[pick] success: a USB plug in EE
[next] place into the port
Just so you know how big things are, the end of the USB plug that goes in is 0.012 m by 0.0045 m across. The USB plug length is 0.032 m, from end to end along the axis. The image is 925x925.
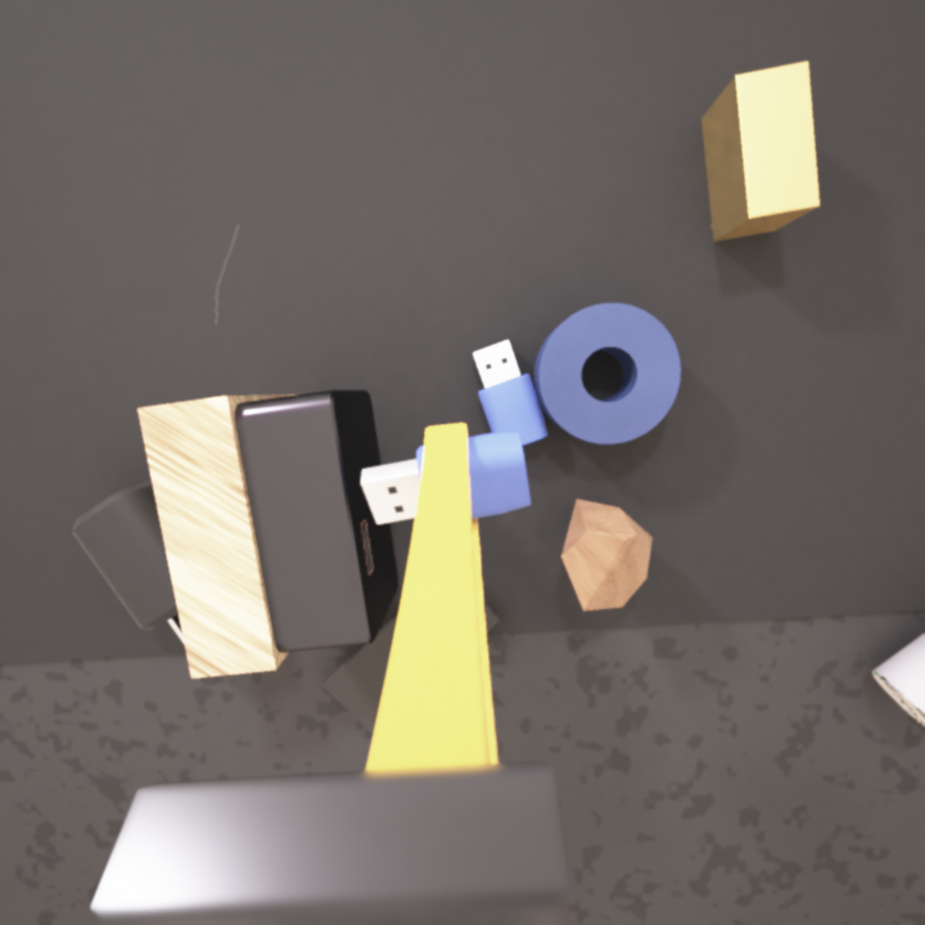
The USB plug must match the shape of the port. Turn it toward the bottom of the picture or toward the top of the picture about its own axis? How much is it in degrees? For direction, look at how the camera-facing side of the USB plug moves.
up, 32 degrees

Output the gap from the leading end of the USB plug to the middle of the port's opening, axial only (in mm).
7.3 mm

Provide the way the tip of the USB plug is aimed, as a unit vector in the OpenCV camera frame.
[-0.98, 0.18, 0.08]

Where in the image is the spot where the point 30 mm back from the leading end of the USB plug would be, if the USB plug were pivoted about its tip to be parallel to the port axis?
x=513, y=479

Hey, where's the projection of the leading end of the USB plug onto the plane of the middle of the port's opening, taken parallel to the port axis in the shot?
x=335, y=501

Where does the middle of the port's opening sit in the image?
x=367, y=546

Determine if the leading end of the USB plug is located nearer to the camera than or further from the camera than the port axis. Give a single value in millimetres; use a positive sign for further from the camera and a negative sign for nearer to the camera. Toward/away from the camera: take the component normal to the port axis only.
-23.5

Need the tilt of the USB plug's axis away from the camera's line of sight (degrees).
77 degrees

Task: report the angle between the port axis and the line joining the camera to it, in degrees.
76 degrees

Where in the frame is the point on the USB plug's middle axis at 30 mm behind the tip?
x=512, y=471

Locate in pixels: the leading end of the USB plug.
x=369, y=497
